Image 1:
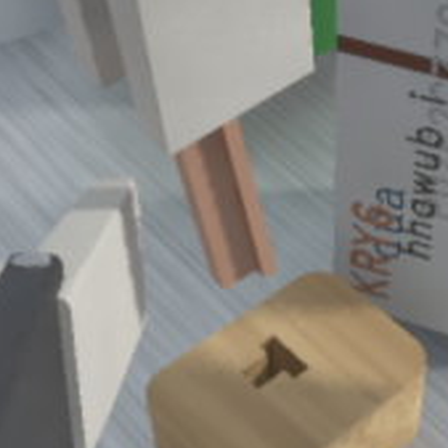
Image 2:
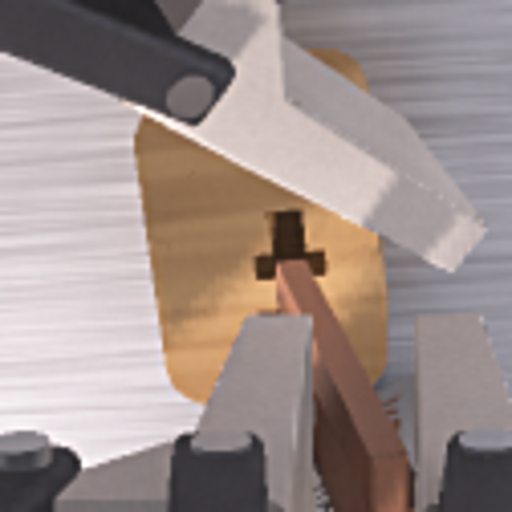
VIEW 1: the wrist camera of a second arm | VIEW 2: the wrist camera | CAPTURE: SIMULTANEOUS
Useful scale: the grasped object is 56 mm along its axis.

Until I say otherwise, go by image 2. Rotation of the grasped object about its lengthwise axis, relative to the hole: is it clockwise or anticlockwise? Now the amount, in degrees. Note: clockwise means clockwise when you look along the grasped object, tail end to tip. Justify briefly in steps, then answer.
Across its tip, its midline runs from (256, 296) to (326, 290)
Matched to the hole, that would run from (256, 298) to (325, 288)
So it's rolled about 4° clockwise
So: Clockwise, 4°
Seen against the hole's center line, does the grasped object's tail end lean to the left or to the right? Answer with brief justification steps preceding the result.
Tip at (291, 293)
50 mm back along its center line: (377, 470)
If it were straight, that would be at (265, 510)
The difference has a component of 106.1 px to the right
At about 11.28 px/mm, that's 106.1 / 11.28 = 9.4 mm
Its tail end leans asin(9.4 / 50) = 11° that way, so its tip points to the left
So: Right
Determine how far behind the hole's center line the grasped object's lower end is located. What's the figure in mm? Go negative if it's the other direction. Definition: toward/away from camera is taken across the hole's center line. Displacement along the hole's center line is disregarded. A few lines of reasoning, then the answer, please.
Image 2: tip at (291, 293), hole at (287, 244)
Image 1: tip at (240, 272), hole at (270, 365)
Let g be the gap along the axis, d the offset away from image 2's camera, and s the offset to the right in image 2
s ≈ 1.1 mm
In image 2 it looks 5.4 mm out along the axis: 0.36 g + 0.93 d - 0.01 s = 5.4
In image 1 it looks 13.8 mm out along the axis: 0.59 g + 0.34 d + 0.73 s = 13.8
Solving: g = 24.0 mm, d = -3.5 mm
So: -3.5
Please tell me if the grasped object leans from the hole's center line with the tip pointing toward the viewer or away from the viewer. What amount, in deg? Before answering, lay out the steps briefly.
Tip at (291, 293)
50 mm back along its center line: (377, 470)
If it were straight, that would be at (265, 510)
The difference has a component of 46.6 px toward the viewer
At about 9.91 px/mm, that's 46.6 / 9.91 = 4.7 mm
Its tail end leans asin(4.7 / 50) = 5° that way, so its tip points away from the viewer
So: Away, 5°
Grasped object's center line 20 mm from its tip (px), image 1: (209, 166)
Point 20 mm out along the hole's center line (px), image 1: (266, 286)
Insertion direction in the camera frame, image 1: [-0.01, 0.67, 0.74]
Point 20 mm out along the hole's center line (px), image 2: (279, 307)
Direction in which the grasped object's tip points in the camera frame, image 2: [-0.17, -0.37, 0.91]
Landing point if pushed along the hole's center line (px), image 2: (300, 219)
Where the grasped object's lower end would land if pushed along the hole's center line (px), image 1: (247, 369)
